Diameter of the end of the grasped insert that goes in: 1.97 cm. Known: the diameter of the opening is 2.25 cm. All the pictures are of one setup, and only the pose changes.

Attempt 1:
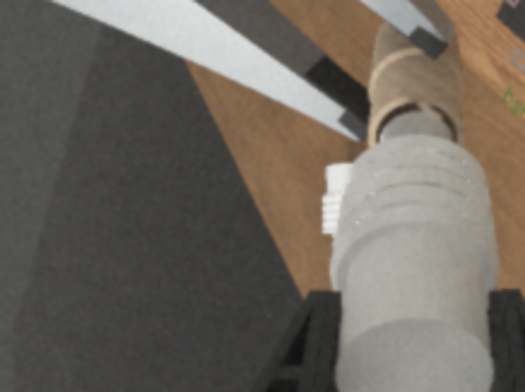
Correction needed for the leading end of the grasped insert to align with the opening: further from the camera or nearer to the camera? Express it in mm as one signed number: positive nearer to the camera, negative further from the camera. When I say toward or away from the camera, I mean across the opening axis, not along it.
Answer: 0.0
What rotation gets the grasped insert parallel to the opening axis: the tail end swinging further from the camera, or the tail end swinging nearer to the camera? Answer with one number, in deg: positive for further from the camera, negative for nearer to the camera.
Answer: 0.0

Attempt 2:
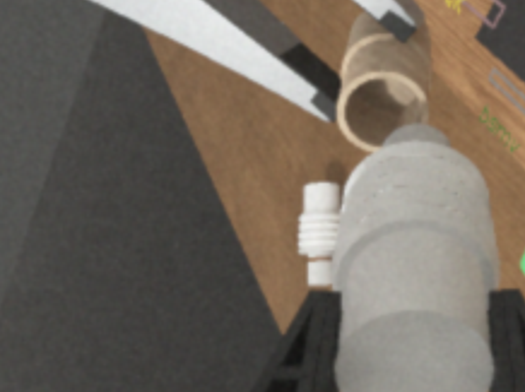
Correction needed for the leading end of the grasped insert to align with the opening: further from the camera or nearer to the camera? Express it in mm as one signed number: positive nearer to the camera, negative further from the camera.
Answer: 5.3
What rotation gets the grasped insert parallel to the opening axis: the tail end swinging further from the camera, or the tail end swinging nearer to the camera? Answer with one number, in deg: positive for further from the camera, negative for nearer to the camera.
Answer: 0.0

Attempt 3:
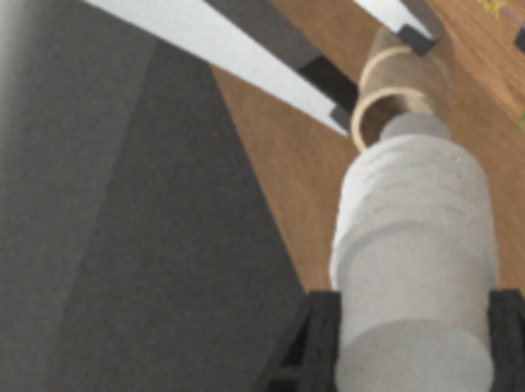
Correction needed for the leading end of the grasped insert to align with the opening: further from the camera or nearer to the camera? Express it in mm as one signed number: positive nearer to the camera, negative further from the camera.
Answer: -1.3
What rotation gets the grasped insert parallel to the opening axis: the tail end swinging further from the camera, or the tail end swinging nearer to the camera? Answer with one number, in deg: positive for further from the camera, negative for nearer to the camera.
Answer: -3.1

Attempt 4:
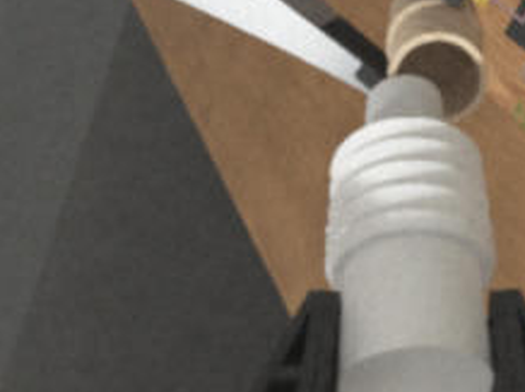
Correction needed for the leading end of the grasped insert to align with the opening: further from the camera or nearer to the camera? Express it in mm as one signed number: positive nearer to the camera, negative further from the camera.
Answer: 4.8
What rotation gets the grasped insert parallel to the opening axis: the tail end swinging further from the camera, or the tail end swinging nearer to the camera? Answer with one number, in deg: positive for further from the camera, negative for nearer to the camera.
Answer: -18.5

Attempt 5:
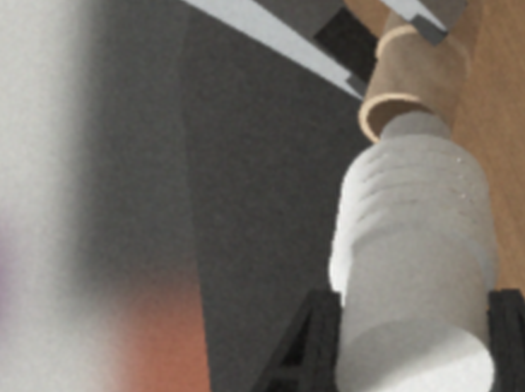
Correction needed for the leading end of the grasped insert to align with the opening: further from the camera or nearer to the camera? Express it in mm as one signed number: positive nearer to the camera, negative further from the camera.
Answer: -2.2
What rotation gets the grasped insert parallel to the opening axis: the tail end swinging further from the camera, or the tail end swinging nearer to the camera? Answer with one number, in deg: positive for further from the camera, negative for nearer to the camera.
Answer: 19.8

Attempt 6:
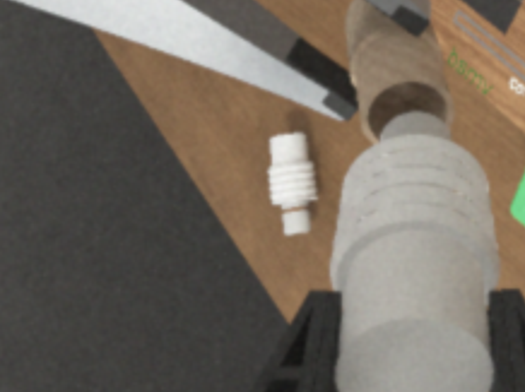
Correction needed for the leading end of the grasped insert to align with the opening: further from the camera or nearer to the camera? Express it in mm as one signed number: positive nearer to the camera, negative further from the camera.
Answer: 2.9
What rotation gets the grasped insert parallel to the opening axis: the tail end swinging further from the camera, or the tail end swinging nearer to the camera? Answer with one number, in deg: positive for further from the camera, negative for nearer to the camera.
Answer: 5.0

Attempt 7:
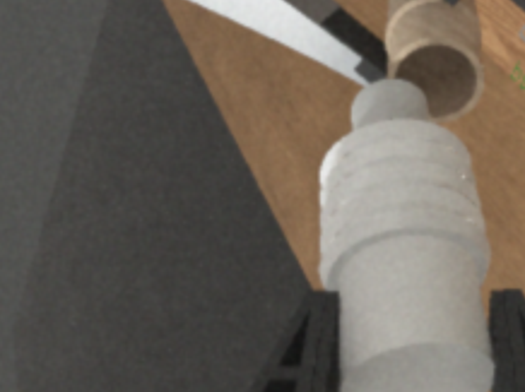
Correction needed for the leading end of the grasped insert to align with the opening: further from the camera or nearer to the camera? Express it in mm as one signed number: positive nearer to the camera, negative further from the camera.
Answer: 3.1
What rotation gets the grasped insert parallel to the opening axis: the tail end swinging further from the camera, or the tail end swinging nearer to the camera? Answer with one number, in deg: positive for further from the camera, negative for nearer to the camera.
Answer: -11.4
